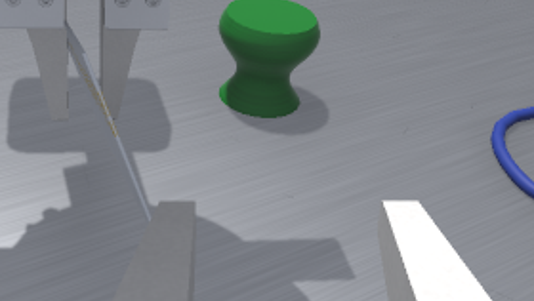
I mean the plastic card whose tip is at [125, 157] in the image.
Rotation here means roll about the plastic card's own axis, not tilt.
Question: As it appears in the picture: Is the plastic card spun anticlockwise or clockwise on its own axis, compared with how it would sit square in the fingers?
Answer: Anticlockwise
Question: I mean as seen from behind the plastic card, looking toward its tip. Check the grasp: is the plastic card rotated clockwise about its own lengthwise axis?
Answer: Yes
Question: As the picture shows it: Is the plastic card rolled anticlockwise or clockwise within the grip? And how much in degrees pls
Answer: 20° anticlockwise
